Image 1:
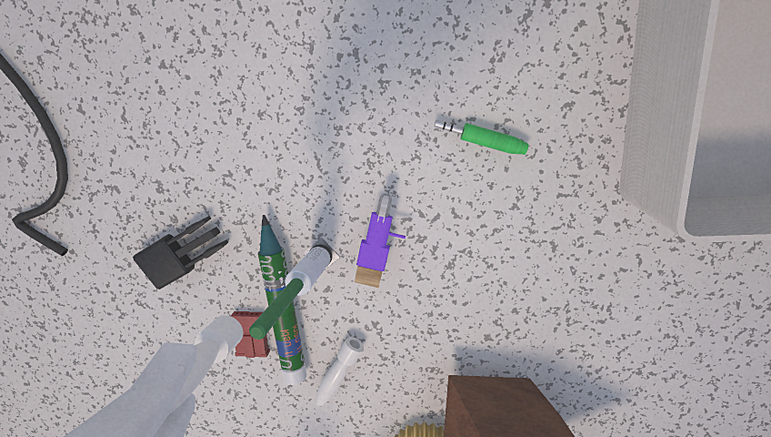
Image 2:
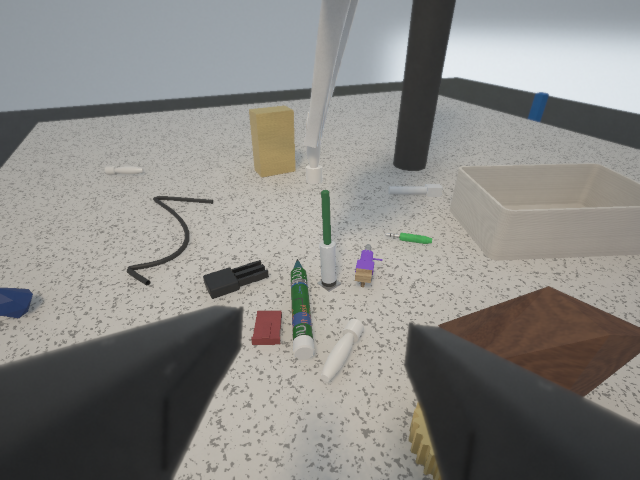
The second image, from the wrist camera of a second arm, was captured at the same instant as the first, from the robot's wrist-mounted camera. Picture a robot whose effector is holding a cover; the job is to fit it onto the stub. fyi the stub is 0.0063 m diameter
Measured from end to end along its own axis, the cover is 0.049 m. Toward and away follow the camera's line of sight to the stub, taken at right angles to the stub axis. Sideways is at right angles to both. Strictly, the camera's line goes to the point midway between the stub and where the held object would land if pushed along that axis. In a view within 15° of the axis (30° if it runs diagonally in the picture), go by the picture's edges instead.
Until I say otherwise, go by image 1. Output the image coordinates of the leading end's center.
[227, 330]
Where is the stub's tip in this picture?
[256, 333]
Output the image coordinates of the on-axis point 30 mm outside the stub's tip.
[213, 384]
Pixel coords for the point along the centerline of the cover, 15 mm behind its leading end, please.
[205, 352]
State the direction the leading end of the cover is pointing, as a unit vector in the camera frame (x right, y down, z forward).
[0.12, -0.25, 0.96]
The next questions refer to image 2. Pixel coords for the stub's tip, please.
[325, 190]
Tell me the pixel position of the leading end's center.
[314, 181]
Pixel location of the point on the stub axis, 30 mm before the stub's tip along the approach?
[323, 150]
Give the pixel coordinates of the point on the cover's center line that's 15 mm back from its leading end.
[313, 161]
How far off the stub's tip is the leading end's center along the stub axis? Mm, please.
5.9 mm
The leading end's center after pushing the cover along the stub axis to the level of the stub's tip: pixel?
[314, 189]
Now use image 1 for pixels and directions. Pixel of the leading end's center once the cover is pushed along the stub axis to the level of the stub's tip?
[235, 322]
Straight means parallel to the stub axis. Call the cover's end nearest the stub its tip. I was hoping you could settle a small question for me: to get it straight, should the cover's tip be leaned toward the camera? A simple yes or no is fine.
Yes
